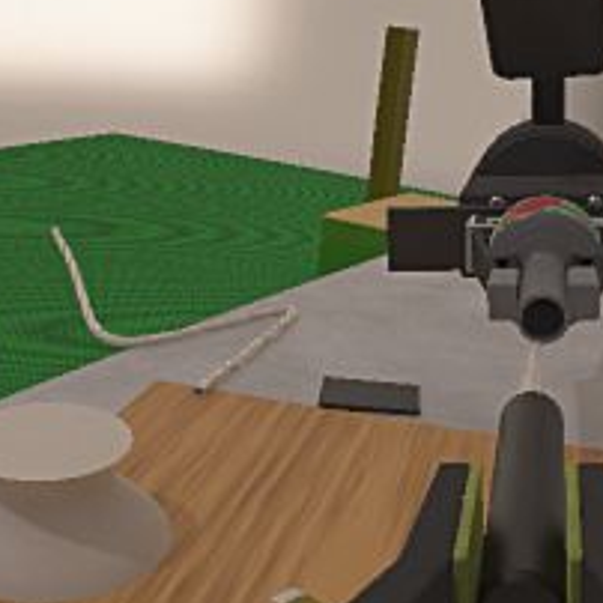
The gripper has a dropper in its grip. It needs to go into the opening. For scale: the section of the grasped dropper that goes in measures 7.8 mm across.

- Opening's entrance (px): [543, 318]
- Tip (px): [536, 345]
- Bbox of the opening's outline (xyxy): [521, 298, 564, 339]

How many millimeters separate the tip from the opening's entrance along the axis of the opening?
Unclear from this far: about 12 to 38 mm. A closer look would help.
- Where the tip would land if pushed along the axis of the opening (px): [537, 316]
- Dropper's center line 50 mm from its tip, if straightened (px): [531, 428]
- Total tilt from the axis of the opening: 0 deg
